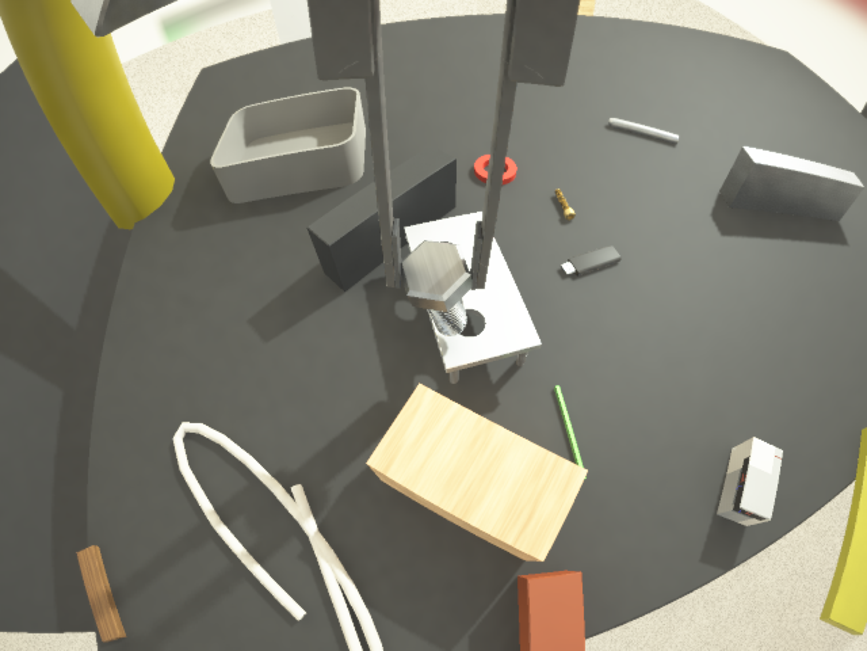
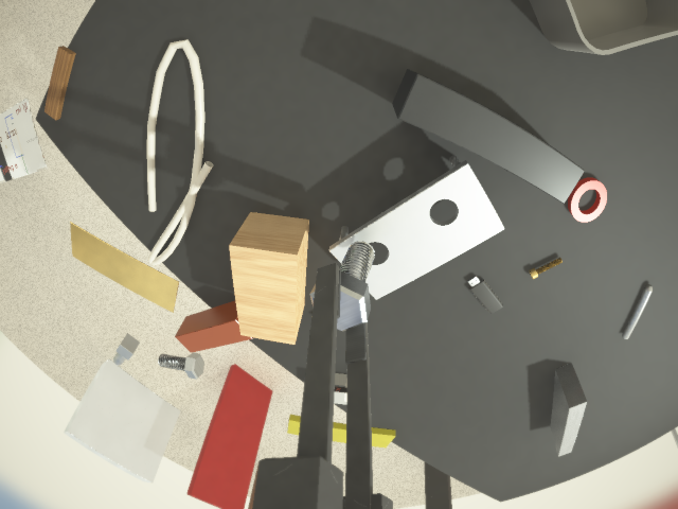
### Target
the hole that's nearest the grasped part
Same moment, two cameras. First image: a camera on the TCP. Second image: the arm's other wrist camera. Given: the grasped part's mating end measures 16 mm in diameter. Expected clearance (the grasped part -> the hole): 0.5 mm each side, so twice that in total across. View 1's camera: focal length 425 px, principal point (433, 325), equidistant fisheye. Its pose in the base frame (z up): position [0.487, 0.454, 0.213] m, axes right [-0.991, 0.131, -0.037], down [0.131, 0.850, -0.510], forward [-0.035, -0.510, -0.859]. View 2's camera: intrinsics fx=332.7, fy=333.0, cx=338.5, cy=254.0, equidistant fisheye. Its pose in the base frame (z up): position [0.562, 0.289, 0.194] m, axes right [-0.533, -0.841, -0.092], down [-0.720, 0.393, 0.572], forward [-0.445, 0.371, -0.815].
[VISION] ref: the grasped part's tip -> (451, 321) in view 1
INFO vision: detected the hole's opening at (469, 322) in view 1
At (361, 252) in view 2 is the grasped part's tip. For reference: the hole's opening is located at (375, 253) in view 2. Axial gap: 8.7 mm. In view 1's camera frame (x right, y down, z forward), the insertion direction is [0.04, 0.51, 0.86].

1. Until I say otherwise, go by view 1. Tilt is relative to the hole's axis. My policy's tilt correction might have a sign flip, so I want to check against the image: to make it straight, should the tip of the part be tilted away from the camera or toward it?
The tip should be tilted toward the camera.

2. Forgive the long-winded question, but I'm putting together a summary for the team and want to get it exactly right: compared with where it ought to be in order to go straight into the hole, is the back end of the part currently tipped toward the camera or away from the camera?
Toward

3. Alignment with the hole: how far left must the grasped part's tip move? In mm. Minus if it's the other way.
-9

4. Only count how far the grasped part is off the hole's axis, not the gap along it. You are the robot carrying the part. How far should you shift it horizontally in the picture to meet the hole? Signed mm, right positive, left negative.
+9 mm

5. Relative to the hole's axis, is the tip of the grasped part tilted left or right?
Right

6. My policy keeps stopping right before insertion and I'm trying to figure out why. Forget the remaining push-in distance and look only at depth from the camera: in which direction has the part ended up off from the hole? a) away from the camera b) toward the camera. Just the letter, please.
b

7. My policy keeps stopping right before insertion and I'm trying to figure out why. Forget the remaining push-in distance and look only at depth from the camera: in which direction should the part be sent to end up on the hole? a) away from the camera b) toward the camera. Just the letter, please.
a
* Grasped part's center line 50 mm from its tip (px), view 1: (434, 269)
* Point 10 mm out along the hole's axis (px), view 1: (469, 312)
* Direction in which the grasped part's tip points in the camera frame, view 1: [0.17, 0.38, 0.91]
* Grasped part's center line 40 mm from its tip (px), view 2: (344, 294)
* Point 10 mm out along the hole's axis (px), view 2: (375, 263)
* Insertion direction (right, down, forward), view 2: [0.09, -0.57, 0.81]
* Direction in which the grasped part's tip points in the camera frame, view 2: [0.26, -0.50, 0.82]
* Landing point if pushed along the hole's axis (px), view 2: (362, 244)
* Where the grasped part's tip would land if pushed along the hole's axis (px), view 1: (451, 330)

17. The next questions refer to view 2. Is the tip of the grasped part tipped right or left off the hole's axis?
Right

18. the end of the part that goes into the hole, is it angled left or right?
right
